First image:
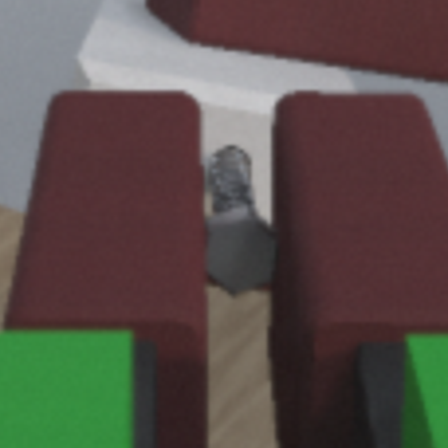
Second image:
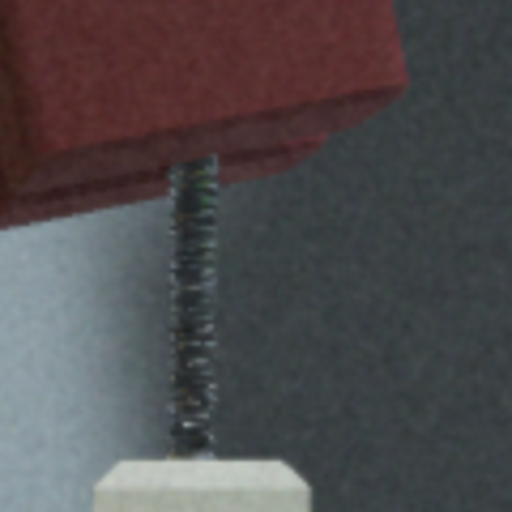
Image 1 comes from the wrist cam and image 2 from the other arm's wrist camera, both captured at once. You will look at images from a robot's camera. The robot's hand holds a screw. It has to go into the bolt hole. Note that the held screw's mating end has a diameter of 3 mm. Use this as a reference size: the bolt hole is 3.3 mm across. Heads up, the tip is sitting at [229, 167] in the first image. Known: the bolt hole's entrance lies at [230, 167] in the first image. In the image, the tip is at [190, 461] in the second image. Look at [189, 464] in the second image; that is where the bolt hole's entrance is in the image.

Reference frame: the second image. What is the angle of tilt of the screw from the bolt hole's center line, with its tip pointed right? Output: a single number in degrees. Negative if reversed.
-1

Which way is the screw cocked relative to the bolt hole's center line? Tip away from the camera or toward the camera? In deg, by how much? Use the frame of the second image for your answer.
0 degrees
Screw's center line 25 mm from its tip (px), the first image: [239, 248]
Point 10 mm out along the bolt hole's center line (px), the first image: [234, 197]
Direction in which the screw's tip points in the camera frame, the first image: [0.02, 0.00, 1.00]
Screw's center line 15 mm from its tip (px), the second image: [193, 199]
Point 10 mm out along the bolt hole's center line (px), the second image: [189, 289]
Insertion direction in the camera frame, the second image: [0.00, 1.00, 0.04]
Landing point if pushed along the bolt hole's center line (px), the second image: [190, 464]
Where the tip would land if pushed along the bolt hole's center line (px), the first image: [229, 166]

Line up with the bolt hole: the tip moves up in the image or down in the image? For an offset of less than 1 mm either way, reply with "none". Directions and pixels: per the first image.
none
